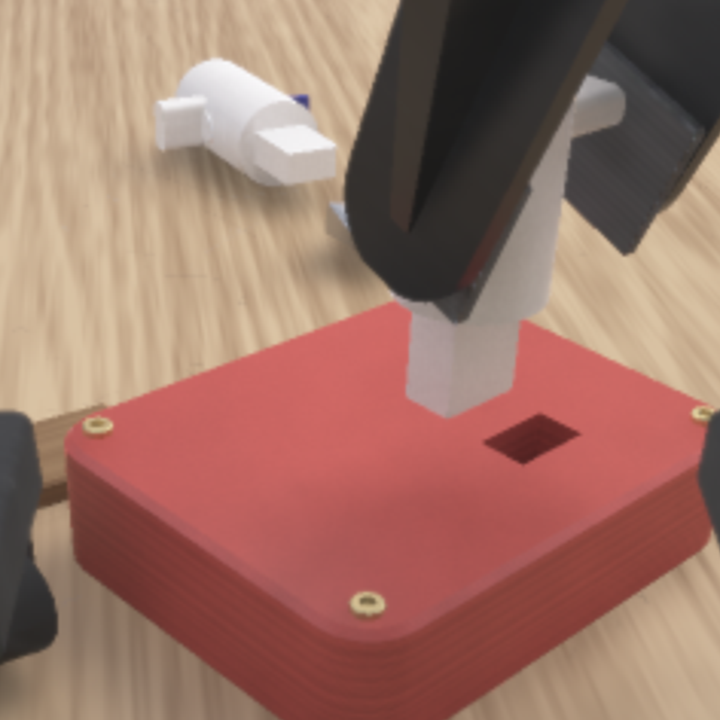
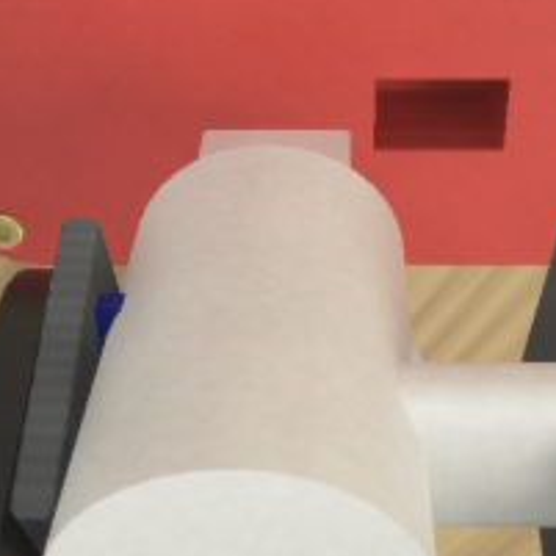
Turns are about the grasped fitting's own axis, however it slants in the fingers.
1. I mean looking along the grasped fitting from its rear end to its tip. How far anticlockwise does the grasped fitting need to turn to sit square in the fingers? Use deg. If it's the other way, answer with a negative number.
0
